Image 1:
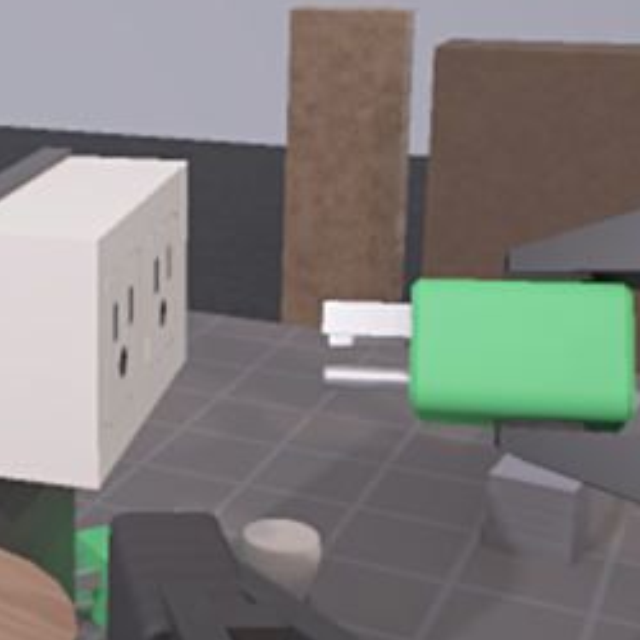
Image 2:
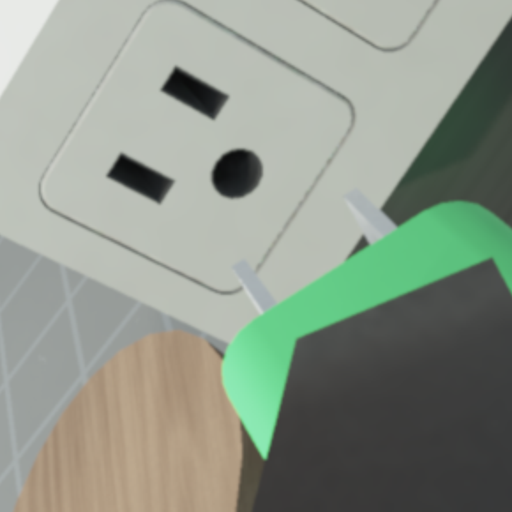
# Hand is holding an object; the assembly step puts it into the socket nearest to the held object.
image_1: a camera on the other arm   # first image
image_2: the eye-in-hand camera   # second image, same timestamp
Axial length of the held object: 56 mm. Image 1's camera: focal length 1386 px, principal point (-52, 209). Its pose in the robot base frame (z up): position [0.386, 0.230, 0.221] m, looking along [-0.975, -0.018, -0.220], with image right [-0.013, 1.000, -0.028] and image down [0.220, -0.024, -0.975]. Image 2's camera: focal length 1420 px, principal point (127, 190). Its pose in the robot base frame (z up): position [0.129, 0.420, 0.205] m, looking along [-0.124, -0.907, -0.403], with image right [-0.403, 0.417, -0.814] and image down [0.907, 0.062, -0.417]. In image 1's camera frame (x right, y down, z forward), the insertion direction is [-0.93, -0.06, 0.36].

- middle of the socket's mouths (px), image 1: (123, 336)
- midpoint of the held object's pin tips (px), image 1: (325, 348)
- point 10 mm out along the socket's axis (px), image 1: (169, 340)
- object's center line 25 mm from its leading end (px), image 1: (454, 353)
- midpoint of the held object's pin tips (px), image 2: (329, 289)
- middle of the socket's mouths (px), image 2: (200, 153)
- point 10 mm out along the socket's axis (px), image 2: (225, 183)
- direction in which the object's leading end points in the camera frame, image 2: [-0.21, -0.35, 0.91]
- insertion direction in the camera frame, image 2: [-0.25, -0.38, 0.89]
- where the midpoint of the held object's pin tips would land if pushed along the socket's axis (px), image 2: (203, 140)
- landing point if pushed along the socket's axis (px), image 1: (125, 330)
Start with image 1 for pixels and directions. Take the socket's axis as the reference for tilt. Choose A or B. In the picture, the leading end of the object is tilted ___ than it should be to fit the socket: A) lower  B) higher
A
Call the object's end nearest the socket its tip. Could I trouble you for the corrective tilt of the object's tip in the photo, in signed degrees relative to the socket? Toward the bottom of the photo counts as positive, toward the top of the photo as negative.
-3°
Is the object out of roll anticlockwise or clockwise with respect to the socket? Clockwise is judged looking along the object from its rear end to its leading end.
clockwise
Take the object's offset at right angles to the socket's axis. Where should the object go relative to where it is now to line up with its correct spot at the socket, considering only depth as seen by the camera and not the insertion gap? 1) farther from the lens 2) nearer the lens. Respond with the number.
2
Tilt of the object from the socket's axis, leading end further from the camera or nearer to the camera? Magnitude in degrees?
0°
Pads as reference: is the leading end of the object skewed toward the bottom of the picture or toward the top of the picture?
down
